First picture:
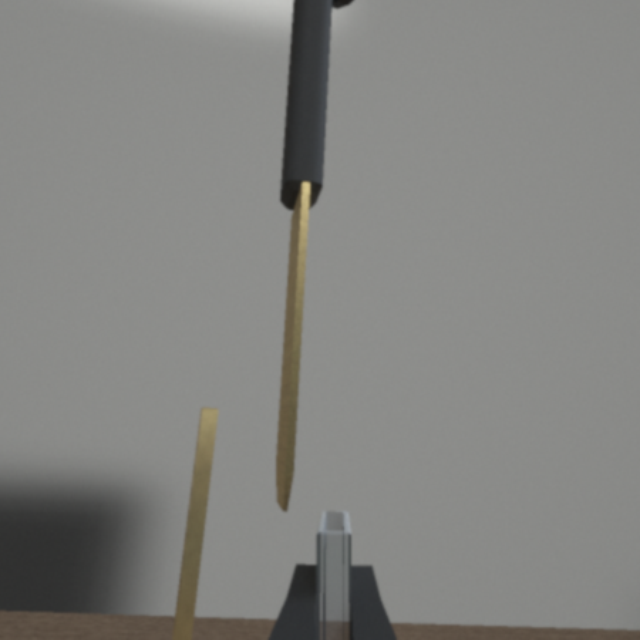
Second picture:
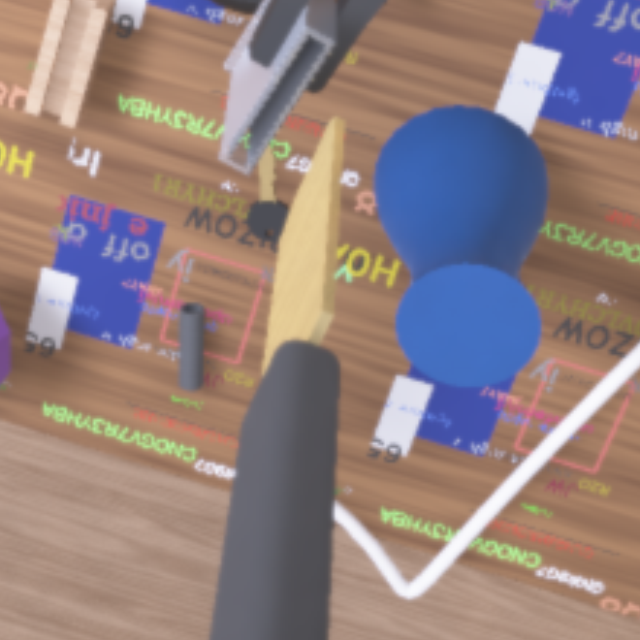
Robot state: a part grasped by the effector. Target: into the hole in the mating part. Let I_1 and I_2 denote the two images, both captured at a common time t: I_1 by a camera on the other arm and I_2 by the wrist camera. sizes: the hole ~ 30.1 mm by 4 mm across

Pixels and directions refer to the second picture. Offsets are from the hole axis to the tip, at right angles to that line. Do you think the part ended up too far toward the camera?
No

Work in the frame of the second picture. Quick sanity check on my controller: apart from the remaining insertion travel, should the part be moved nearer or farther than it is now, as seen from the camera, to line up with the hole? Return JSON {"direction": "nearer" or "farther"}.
{"direction": "nearer"}

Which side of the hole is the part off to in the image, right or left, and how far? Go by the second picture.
Right, 7.4 mm

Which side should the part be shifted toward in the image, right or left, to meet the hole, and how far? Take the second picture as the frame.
Left, 7.4 mm

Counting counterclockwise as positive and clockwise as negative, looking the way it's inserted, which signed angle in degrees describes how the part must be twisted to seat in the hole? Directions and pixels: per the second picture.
-9.3°

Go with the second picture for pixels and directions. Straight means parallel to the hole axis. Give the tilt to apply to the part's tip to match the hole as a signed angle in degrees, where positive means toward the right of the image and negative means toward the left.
-2.4°

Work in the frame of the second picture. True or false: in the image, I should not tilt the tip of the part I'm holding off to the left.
False

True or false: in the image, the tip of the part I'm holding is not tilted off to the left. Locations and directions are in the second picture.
True
